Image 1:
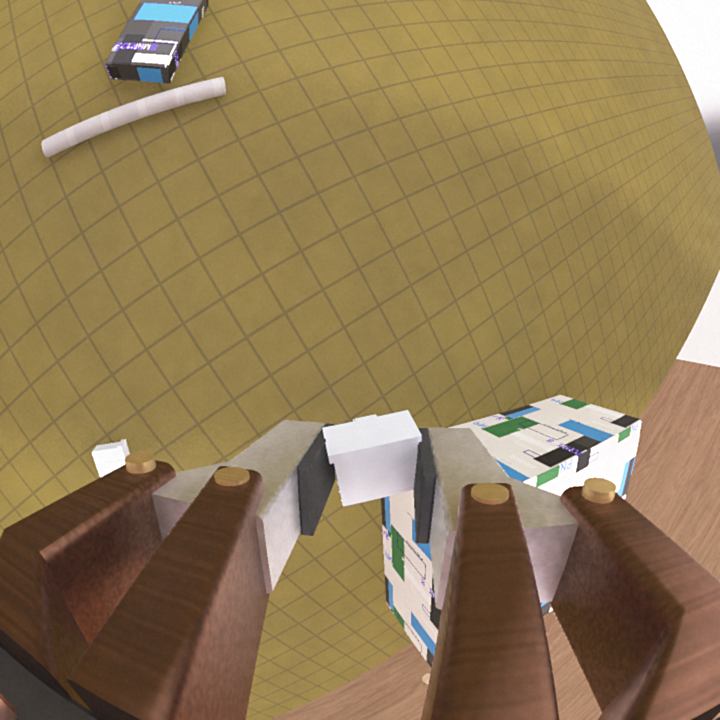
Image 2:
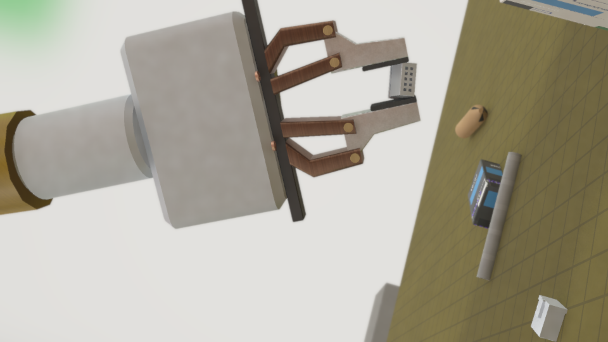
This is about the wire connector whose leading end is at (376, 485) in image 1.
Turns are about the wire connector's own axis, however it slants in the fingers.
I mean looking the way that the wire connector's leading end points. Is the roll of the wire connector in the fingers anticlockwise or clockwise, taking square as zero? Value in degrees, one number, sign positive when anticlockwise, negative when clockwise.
18
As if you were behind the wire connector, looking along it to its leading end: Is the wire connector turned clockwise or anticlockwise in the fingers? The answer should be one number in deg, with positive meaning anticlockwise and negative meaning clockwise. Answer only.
18
